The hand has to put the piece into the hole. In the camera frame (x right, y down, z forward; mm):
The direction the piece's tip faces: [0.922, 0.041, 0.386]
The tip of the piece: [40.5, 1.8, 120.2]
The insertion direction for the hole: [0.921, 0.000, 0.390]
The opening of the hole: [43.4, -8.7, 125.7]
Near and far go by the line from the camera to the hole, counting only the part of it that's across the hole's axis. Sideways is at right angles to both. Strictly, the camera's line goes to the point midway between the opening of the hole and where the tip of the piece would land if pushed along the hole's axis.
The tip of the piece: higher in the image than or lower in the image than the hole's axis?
Lower
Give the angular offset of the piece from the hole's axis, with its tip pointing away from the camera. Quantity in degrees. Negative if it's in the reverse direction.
0
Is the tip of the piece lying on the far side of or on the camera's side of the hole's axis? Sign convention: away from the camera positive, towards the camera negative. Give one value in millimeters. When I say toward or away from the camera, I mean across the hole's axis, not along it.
-4.3
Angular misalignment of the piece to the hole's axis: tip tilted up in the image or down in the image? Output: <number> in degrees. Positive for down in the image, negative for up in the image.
2
